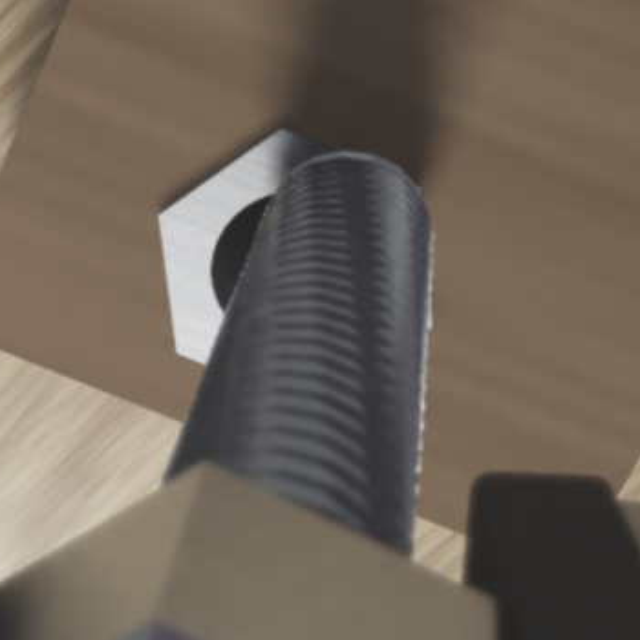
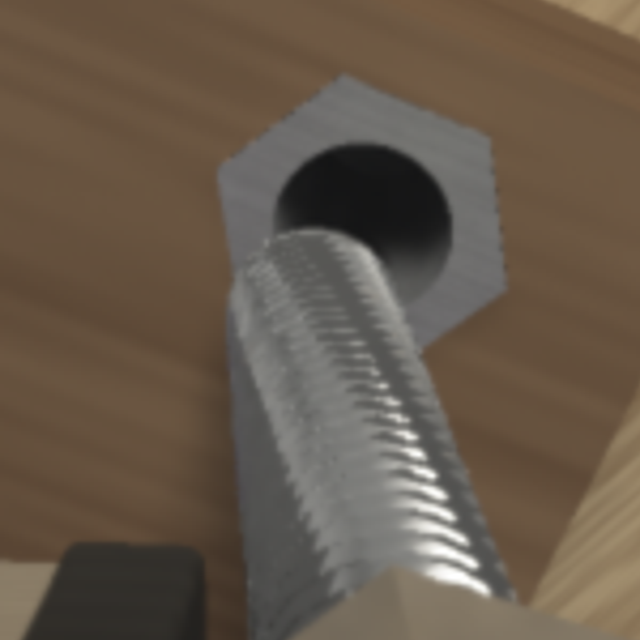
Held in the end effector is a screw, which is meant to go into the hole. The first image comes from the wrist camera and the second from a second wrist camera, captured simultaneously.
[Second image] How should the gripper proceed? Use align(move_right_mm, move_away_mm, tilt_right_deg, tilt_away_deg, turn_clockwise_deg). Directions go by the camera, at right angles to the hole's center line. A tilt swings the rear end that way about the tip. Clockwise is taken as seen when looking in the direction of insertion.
align(3.1, -7.0, -9, 2, 0)
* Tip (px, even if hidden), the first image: [348, 226]
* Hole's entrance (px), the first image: [296, 271]
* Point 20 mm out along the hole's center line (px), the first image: [309, 358]
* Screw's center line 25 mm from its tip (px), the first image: [326, 331]
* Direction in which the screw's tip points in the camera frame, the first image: [0.20, -0.27, 0.94]
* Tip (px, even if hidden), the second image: [311, 306]
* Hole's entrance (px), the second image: [362, 230]
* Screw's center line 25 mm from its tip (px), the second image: [335, 416]
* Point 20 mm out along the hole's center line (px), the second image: [349, 301]
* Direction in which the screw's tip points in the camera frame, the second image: [-0.12, -0.28, 0.95]
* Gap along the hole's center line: 4.0 mm
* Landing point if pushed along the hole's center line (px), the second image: [314, 292]
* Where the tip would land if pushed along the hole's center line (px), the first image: [345, 212]

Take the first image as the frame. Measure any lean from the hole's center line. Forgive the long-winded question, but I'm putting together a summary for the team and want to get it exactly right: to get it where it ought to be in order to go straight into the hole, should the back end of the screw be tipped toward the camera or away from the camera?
Away

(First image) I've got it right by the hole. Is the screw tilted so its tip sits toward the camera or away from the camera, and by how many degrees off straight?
Tip away from the camera, 2°
